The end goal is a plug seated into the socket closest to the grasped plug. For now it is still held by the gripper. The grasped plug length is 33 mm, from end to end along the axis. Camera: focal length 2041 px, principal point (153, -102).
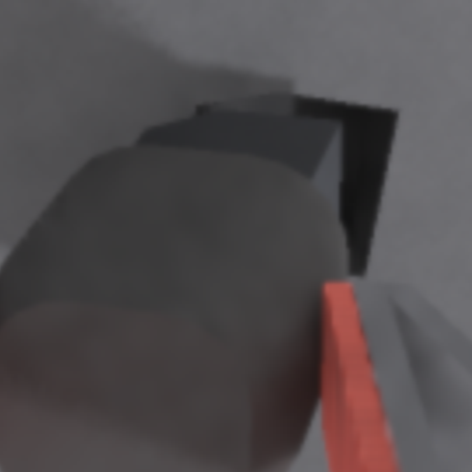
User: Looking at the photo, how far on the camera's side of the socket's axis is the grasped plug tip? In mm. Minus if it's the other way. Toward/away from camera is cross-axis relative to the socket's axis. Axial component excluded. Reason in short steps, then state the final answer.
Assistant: Leading end at (242, 195), socket at (284, 179)
Gap along the axis ≈ 4.3 mm
Pushed straight in, it lands at (240, 172)
Its miss has a component of 12.1 px nearer to the camera
Scale that way ≈ 12.59 px/mm
Offset = 12.1 / 12.59 = 1.0 mm
So: 1.0

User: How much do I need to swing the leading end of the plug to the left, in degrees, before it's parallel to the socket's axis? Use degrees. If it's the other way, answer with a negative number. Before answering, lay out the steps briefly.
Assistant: Leading end at (242, 195)
30 mm back along its center line: (130, 390)
If it were straight, that would be at (259, 405)
The difference has a component of 127.1 px to the left
At about 17.29 px/mm, that's 127.1 / 17.29 = 7.4 mm
Its back end leans asin(7.4 / 30) = 14° that way, so its leading end points to the right
So: 14

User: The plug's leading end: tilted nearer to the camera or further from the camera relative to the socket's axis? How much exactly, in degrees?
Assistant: Further, 2°

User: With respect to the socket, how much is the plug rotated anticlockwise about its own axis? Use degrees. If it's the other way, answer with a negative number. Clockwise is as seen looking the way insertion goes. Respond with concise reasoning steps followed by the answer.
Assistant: Across its leading end, its midline runs from (147, 185) to (339, 205)
Matched to the socket, that would run from (148, 170) to (338, 220)
So it's rolled about 9° anticlockwise
So: 9

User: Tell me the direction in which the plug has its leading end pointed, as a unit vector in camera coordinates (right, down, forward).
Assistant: [0.26, -0.24, 0.94]

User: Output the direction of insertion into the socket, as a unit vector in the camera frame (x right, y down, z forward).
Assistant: [0.01, -0.26, 0.97]

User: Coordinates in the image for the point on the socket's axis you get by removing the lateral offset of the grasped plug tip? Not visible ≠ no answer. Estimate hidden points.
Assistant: (287, 203)
